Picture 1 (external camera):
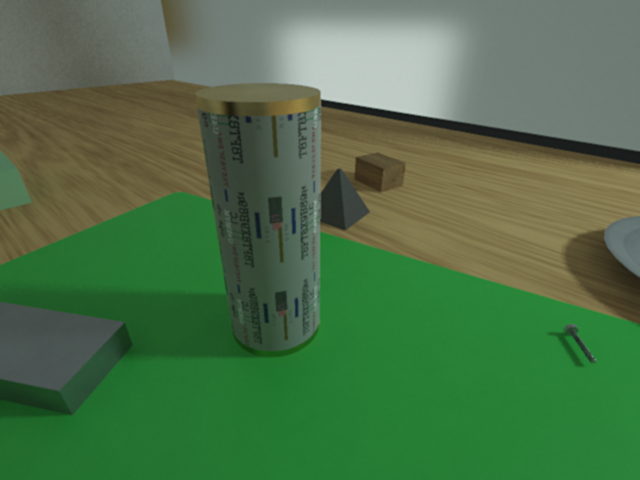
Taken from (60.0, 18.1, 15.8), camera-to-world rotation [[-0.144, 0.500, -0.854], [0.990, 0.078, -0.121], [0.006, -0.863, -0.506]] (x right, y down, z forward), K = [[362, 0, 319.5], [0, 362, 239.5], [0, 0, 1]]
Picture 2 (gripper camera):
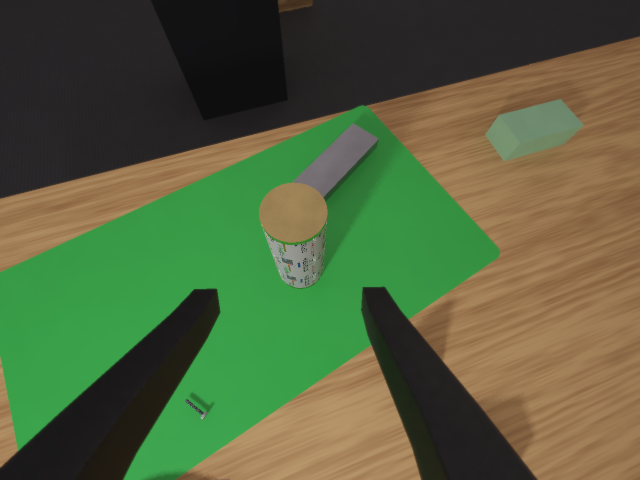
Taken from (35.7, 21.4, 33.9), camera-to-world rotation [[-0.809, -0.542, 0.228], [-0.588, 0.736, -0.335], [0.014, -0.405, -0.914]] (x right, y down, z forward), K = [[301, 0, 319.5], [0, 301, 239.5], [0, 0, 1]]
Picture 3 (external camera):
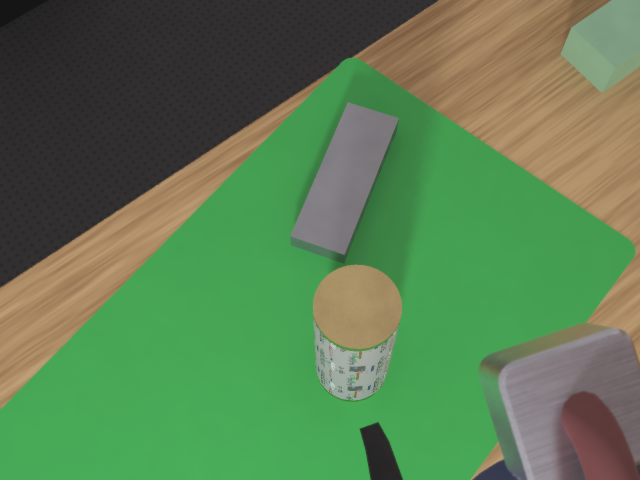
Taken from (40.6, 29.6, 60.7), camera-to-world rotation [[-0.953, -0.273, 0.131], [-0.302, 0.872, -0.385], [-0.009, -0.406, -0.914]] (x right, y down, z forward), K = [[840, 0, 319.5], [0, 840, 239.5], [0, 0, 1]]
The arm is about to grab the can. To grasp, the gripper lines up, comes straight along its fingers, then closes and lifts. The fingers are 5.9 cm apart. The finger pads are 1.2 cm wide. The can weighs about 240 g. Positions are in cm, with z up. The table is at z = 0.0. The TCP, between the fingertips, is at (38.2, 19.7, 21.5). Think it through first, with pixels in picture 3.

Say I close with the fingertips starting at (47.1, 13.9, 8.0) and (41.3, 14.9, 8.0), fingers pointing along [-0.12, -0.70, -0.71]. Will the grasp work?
Open fingertips: (304, 330) and (386, 371)
Their height above the table: 8.0 cm
Way in: clear.
The fingers overlap it by 2.5 cm from their tips.
Width at the pads: 4.9 cm
Once gripped, the pads press on it about 25° from head-on.
Weight: about 240 g
Center of mass: (354, 339)
The pads can hold that.
Answer: Yes
